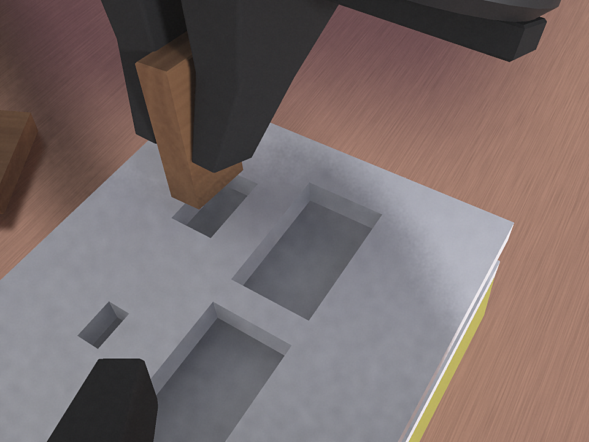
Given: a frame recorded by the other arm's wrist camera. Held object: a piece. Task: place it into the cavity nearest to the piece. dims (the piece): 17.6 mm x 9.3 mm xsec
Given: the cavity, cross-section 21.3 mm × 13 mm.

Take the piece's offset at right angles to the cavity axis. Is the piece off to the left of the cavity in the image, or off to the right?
It's off to the left.
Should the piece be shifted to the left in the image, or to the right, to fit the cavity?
It should be shifted to the right.
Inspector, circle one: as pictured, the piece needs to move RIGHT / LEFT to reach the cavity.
Right
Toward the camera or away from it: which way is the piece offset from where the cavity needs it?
Toward
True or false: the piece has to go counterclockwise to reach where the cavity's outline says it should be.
True.
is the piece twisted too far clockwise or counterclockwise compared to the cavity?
clockwise
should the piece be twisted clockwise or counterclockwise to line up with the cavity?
counterclockwise
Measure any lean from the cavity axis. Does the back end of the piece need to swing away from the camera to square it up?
No
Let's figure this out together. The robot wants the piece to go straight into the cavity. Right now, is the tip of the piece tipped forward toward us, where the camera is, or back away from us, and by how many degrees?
Forward toward us, 8 degrees.
